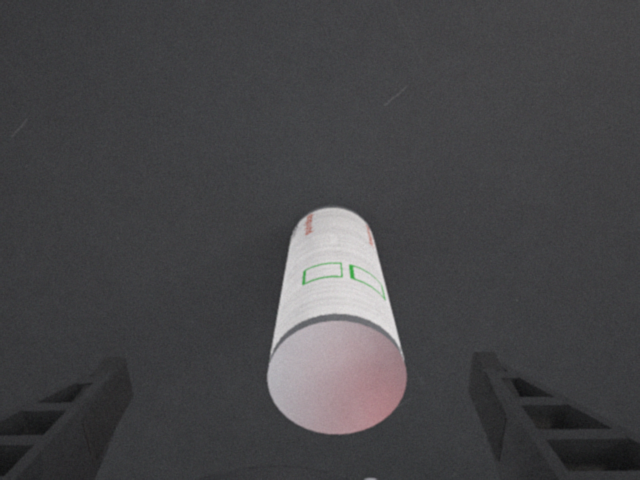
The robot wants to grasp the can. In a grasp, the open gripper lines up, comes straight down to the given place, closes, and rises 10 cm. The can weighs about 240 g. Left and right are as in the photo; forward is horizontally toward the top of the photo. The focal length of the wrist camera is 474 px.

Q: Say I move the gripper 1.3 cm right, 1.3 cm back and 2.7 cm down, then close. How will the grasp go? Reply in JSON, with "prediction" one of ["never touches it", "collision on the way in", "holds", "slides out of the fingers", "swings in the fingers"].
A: {"prediction": "holds"}
